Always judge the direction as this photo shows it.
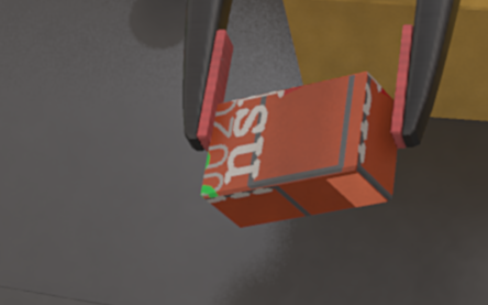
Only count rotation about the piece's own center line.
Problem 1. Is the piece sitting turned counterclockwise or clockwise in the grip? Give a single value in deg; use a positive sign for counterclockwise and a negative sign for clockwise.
+17
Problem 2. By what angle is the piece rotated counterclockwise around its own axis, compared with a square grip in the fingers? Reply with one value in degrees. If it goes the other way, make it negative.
+17
